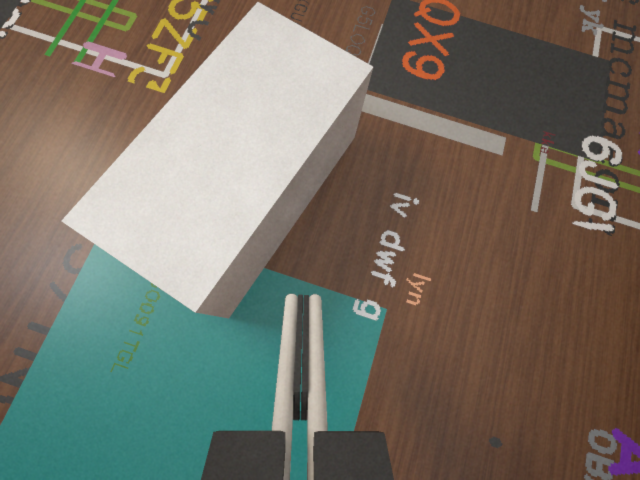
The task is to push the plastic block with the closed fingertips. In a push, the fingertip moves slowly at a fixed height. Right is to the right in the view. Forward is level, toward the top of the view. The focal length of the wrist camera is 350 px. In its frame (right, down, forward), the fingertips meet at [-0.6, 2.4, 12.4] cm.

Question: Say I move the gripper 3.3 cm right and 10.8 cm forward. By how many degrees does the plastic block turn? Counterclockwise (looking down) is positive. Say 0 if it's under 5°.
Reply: 0

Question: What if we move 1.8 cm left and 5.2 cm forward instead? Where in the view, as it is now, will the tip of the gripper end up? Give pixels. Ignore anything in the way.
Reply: [258, 172]

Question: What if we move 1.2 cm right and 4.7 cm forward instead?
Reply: [334, 186]
